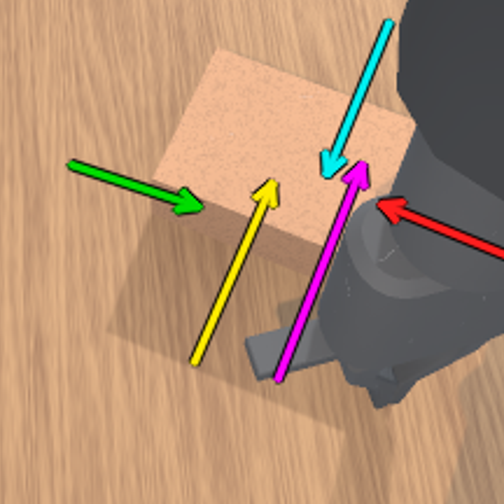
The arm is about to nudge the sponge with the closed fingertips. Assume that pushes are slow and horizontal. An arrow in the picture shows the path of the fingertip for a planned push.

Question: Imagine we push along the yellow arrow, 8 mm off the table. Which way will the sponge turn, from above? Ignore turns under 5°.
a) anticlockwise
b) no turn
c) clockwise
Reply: c

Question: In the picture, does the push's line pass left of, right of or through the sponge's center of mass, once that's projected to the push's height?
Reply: Left of it

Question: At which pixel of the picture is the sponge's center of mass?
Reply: [303, 175]

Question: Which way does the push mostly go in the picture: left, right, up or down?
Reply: up
